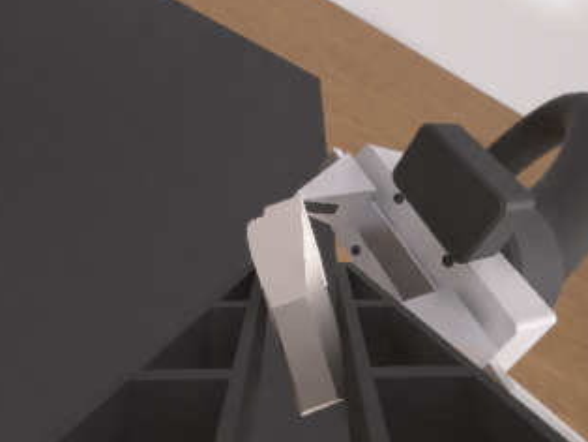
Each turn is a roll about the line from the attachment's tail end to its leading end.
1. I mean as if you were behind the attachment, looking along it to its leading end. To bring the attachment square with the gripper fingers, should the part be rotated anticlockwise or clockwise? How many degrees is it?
clockwise, 18°
